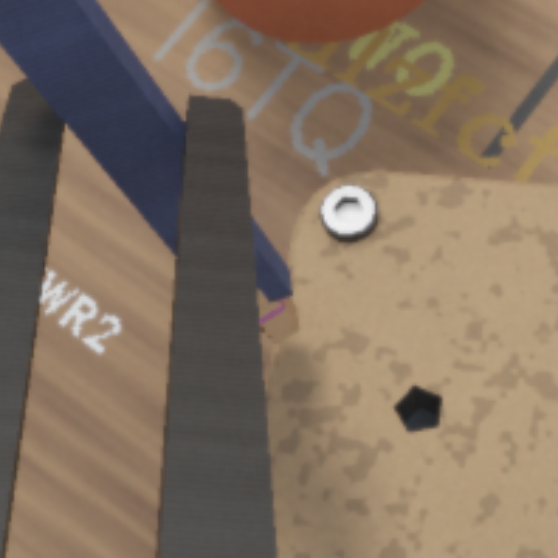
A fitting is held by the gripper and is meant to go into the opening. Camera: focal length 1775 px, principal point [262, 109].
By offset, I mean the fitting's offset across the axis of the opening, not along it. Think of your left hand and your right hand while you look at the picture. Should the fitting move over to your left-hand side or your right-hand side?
It should move over to the right-hand side.
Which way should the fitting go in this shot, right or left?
It should go right.
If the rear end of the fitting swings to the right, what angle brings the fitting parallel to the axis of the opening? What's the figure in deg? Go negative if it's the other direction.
9
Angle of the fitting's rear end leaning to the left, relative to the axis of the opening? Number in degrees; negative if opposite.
9
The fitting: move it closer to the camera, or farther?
Closer
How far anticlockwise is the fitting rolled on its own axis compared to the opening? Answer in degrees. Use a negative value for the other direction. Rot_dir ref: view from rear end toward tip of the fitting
18
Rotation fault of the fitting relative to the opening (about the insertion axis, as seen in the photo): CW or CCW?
CCW
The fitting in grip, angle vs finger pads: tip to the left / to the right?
right
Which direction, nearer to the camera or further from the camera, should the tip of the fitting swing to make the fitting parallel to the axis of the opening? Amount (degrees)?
9 degrees further
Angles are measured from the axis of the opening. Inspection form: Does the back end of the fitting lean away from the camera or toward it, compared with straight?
The back end leans 9° away from the camera.
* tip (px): [281, 323]
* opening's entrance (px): [419, 409]
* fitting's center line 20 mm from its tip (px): [199, 217]
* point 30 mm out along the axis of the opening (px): [386, 283]
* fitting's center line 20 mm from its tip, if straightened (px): [244, 234]
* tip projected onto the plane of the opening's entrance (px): [289, 342]
